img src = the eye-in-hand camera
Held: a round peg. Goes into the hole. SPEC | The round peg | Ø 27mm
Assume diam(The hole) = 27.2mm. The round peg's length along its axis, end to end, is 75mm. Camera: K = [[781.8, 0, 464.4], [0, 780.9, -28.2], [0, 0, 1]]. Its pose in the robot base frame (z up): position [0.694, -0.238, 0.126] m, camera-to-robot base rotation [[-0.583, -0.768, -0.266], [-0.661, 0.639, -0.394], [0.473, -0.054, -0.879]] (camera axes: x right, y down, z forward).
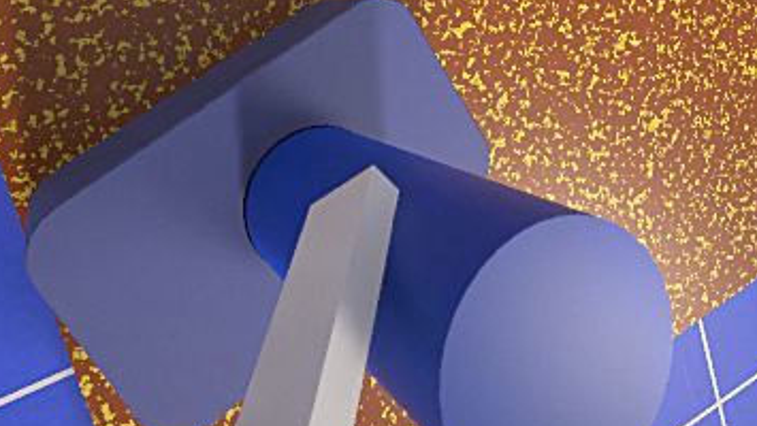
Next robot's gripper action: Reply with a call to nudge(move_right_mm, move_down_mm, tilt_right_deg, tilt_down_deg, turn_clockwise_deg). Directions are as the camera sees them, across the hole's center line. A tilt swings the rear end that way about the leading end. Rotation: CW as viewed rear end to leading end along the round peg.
nudge(0.1, 0.0, 0, 0, 0)
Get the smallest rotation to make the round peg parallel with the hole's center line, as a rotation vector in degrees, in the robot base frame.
[0, 0, 0]
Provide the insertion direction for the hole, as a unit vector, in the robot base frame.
[0.00, 0.00, -1.00]
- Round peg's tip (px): (321, 202)
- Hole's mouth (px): (318, 200)
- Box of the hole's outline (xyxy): [243, 125, 386, 276]
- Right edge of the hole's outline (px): (387, 192)
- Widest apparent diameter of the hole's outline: 157 px
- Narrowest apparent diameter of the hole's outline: 138 px
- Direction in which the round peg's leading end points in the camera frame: [-0.47, 0.06, 0.88]
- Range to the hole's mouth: 15.1 cm
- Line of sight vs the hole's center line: 22°
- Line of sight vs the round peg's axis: 22°
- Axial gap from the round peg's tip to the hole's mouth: 2 mm
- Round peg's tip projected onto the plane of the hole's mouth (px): (317, 200)
